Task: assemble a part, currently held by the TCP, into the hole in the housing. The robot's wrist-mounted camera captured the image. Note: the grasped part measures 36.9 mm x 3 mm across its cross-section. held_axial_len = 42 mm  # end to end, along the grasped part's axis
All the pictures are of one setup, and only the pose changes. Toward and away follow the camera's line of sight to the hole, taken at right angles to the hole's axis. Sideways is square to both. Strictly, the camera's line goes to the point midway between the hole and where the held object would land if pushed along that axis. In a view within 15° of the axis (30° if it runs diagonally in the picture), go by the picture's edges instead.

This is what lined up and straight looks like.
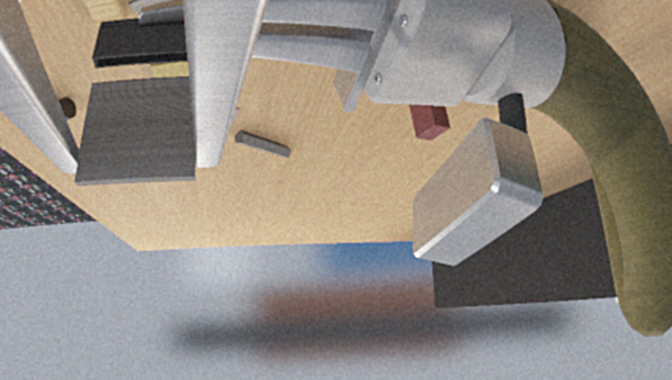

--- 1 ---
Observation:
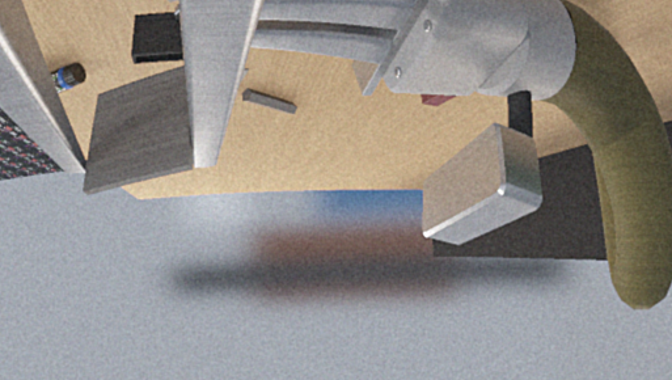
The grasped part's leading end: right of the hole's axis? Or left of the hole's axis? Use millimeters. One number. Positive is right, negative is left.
-14.5

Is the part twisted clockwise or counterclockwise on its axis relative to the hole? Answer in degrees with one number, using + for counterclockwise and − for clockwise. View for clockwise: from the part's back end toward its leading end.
20

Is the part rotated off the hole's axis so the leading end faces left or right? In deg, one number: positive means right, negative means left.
2

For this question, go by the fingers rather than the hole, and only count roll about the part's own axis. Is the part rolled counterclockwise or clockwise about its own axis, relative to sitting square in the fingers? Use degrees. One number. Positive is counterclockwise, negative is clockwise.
20

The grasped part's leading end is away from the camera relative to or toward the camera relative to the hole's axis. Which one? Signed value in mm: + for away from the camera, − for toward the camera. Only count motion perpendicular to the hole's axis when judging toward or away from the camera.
-5.1

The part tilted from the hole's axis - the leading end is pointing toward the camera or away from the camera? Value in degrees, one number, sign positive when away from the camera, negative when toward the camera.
8

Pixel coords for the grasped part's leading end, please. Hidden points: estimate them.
(143, 80)

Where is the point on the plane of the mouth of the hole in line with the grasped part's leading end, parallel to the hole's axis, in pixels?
(145, 47)

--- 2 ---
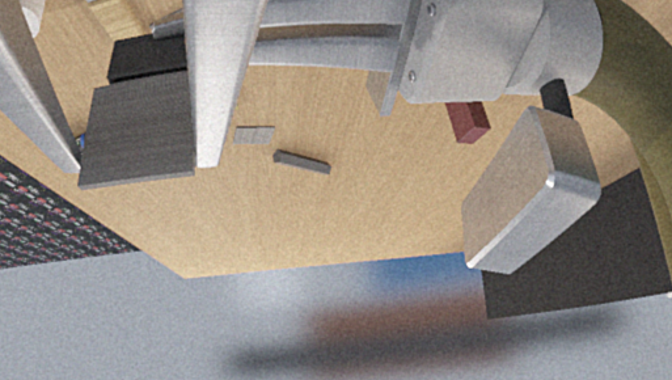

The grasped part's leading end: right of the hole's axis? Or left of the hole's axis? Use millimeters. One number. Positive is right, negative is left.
-6.6

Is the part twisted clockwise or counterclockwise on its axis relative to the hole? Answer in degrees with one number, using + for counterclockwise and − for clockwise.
2

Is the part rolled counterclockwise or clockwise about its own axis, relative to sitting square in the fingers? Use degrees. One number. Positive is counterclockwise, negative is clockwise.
9

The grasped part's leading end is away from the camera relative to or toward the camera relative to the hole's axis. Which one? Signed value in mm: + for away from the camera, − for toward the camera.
2.8

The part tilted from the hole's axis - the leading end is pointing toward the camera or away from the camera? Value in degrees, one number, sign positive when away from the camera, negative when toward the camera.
-4

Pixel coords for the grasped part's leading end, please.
(143, 80)

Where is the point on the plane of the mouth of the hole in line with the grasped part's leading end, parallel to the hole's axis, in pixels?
(143, 78)

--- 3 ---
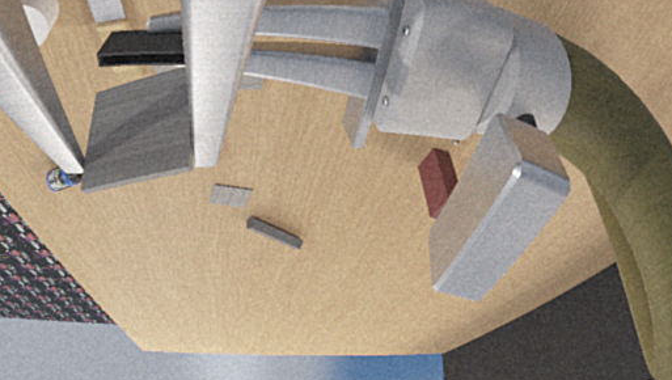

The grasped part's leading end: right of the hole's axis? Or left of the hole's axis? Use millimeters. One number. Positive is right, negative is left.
1.3

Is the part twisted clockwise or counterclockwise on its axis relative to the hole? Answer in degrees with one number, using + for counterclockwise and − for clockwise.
17

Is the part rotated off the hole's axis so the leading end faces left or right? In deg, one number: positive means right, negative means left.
-11

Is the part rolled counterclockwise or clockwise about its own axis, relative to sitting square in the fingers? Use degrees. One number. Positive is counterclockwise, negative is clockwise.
17

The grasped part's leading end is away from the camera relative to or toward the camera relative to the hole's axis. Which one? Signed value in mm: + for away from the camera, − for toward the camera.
2.5

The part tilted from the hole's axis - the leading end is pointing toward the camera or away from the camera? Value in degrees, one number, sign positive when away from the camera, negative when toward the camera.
-13

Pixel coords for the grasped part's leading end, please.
(143, 80)

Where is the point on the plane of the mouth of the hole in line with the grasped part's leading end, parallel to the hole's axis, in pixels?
(149, 65)
